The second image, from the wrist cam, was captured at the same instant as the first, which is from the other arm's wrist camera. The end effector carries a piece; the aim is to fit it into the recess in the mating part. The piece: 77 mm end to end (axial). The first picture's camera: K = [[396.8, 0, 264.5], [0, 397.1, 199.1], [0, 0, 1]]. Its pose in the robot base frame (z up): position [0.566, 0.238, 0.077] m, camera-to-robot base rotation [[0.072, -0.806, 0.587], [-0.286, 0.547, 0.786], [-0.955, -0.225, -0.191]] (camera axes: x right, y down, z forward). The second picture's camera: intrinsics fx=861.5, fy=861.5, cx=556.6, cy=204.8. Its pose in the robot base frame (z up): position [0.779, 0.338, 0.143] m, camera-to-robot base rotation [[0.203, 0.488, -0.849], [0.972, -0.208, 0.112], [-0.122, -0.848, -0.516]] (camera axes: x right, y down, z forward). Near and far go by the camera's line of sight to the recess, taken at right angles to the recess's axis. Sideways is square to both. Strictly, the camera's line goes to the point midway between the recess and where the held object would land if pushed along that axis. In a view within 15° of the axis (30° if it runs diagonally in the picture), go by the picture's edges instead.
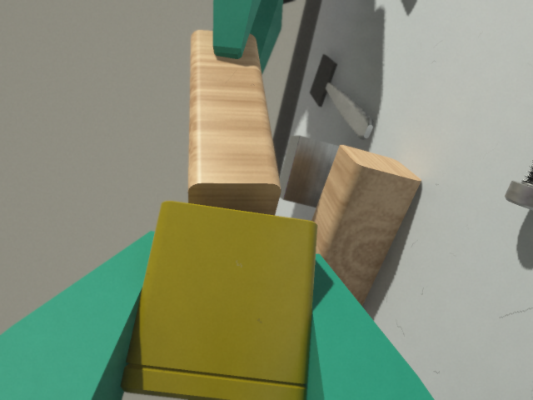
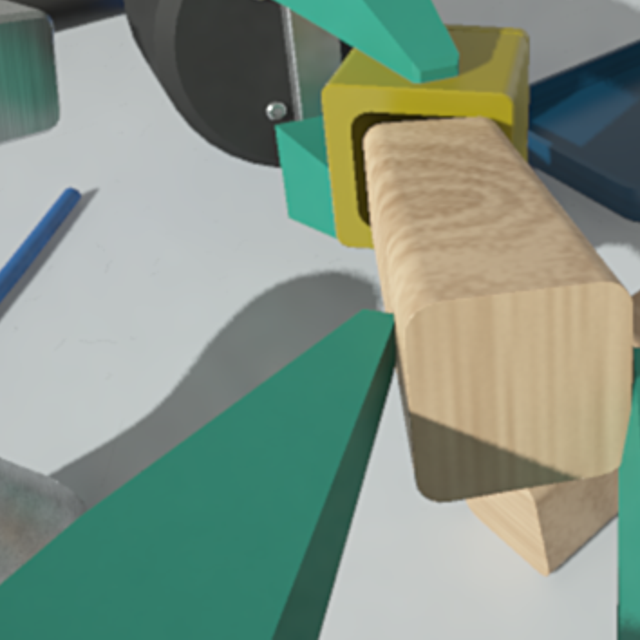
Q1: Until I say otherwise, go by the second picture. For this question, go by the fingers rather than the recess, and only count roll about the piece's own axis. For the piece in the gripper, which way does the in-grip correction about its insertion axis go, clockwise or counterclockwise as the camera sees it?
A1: clockwise

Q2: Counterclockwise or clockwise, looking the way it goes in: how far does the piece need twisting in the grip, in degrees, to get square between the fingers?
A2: clockwise, 9 degrees

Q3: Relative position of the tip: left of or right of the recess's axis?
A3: Right

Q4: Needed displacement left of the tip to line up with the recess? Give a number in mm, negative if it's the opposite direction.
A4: 3.4

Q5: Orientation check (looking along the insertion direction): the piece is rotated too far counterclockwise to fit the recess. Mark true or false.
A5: True

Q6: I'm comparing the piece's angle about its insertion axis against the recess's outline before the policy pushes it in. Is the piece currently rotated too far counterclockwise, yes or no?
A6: Yes.

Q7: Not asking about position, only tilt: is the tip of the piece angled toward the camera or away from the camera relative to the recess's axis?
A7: Away

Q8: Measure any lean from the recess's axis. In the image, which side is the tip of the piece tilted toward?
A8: Left

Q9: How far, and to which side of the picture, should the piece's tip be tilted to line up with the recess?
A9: 13° to the right

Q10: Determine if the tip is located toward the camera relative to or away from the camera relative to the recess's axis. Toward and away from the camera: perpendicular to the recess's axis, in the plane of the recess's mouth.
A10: Toward

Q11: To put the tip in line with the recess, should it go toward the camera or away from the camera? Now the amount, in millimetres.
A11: Away, 3.6 mm
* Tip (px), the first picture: [233, 211]
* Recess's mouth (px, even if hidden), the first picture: [237, 232]
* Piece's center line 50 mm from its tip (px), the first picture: [225, 103]
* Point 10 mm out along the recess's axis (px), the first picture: [242, 199]
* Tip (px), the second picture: [435, 184]
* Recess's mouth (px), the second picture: [420, 175]
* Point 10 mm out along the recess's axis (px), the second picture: [410, 200]
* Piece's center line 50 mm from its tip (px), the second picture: [481, 293]
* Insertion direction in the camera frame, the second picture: [0.05, -0.50, 0.87]
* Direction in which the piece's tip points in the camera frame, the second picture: [-0.26, -0.33, 0.91]
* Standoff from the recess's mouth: 7.3 mm
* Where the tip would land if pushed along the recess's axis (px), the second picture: [441, 167]
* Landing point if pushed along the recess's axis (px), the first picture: [229, 235]
